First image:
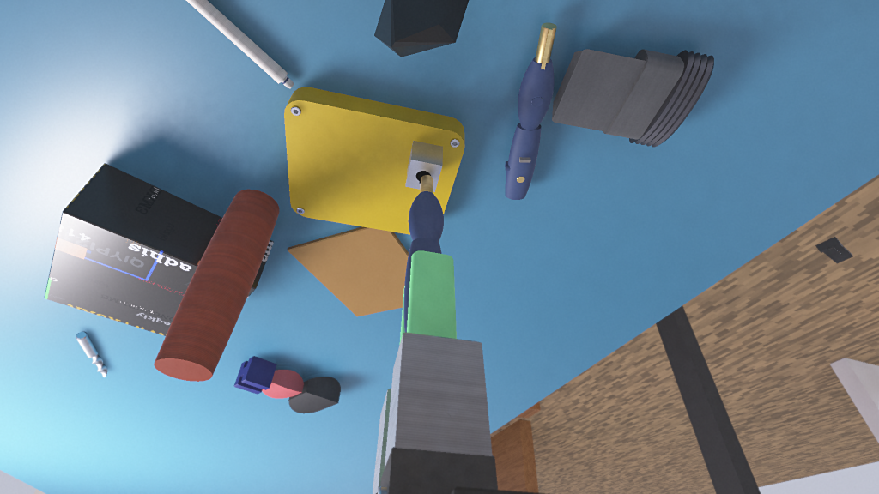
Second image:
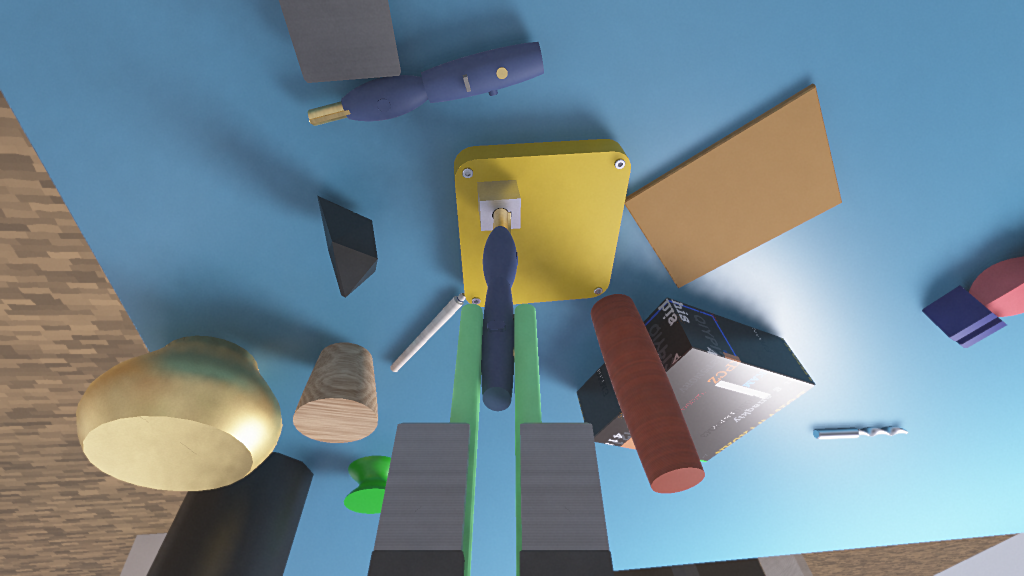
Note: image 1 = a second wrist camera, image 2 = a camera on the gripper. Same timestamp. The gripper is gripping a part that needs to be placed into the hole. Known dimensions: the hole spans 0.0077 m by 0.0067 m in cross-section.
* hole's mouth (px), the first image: (423,176)
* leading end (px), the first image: (426,180)
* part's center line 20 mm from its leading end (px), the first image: (426,206)
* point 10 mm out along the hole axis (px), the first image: (422,190)
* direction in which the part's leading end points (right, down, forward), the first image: [-0.01, -0.68, 0.73]
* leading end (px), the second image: (501,214)
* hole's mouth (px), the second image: (500,215)
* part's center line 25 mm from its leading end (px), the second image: (500,253)
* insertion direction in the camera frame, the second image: [-0.12, -0.68, 0.73]
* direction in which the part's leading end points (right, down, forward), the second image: [0.00, -0.67, 0.74]
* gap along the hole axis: 2 mm
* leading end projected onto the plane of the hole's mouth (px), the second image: (500,211)
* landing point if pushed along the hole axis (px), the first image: (427,177)

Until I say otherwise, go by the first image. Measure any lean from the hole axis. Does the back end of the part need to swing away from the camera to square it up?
Yes

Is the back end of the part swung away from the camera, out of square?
No

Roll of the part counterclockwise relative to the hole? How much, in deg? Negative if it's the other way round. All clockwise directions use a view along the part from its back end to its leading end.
3

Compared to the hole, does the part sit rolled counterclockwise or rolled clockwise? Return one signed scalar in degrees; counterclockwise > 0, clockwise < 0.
3

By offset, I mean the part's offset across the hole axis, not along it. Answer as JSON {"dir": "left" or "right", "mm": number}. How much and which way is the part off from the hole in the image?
{"dir": "right", "mm": 2}

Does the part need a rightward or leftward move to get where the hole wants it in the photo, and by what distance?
Leftward, 2 mm

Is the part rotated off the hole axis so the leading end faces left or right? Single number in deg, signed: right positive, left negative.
-2

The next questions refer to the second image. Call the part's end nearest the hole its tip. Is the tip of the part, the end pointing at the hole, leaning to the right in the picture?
Yes

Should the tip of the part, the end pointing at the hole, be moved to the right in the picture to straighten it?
No
